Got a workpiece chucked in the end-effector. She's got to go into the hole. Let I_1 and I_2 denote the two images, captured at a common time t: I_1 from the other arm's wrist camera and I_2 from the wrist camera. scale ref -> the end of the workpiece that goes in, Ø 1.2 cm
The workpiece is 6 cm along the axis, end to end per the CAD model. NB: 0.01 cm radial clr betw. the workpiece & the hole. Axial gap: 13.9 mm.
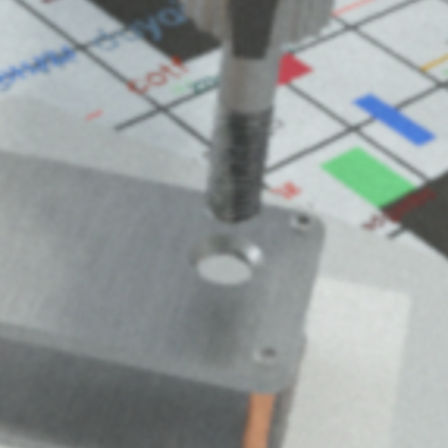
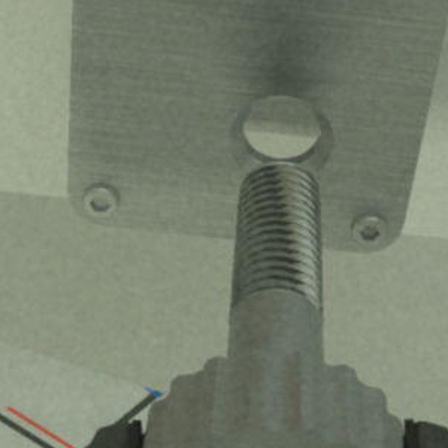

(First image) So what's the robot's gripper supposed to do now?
It's lined up and straight, so guide it straight in.
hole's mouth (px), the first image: (225, 258)
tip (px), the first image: (232, 209)
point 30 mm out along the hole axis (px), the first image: (238, 147)
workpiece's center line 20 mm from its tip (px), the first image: (241, 131)
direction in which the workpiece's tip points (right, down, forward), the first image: [-0.07, 0.76, 0.65]
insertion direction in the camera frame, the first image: [-0.06, 0.76, 0.65]
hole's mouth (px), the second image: (281, 141)
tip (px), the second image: (279, 192)
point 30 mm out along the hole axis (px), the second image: (277, 260)
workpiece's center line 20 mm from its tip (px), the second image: (277, 280)
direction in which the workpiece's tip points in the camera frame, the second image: [0.02, -0.53, 0.84]
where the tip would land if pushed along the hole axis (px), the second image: (281, 141)
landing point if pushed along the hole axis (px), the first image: (226, 258)
